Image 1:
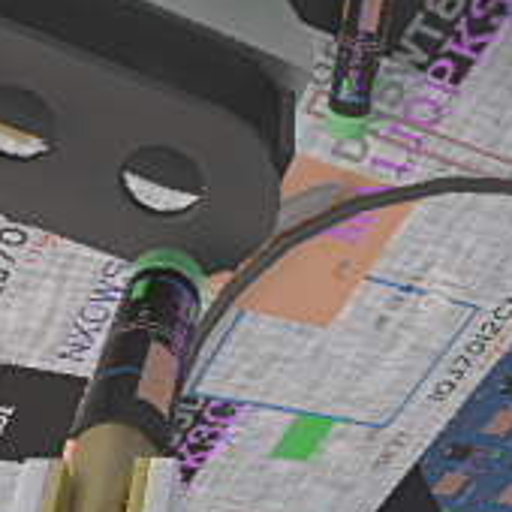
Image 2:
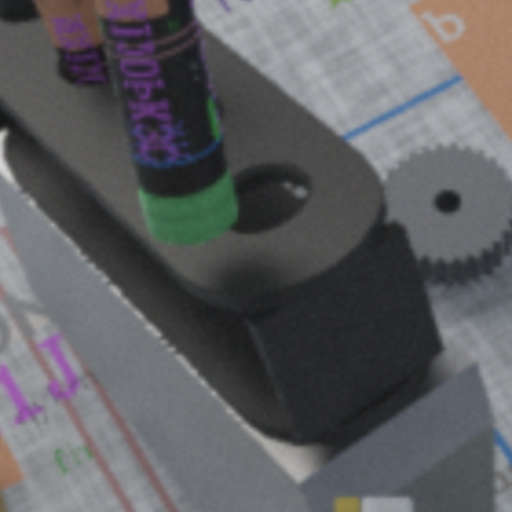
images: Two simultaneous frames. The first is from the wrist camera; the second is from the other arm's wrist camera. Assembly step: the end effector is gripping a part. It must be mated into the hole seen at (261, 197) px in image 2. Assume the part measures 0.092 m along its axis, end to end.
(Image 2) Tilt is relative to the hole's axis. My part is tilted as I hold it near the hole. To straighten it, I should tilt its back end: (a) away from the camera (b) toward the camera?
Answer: b
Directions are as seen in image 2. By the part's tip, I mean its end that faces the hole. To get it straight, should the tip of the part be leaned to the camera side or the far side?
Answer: Lean it 7.3° to the far side.
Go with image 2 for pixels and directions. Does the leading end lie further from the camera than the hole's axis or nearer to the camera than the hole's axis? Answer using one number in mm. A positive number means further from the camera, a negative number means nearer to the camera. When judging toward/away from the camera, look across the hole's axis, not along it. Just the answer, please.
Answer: -11
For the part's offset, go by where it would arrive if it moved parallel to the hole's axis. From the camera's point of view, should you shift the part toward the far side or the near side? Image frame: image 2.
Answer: The far side
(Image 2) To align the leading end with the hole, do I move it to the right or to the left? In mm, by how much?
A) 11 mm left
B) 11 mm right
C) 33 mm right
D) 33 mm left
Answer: B
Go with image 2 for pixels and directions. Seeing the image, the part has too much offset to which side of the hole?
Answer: The left
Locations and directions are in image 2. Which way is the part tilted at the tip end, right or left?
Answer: Left
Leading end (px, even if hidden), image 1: (167, 281)
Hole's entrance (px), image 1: (163, 185)
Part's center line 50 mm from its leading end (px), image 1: (128, 416)
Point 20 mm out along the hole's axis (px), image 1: (151, 243)
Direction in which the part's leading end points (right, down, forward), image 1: [-0.02, -0.43, 0.90]
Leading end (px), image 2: (194, 223)
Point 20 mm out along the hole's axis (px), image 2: (225, 101)
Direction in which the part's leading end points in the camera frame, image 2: [0.15, 0.82, 0.55]
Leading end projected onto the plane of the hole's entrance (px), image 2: (210, 264)
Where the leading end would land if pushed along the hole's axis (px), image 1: (171, 256)
